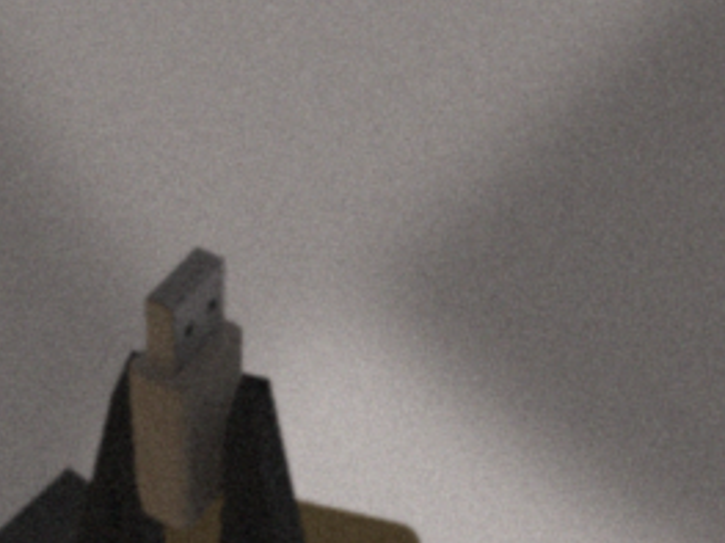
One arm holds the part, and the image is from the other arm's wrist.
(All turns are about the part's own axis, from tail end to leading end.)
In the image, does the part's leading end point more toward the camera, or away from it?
toward

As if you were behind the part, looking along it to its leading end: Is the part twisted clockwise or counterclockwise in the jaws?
counterclockwise

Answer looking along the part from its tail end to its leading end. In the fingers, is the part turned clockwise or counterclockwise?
counterclockwise

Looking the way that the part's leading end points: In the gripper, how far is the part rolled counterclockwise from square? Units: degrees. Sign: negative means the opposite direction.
18
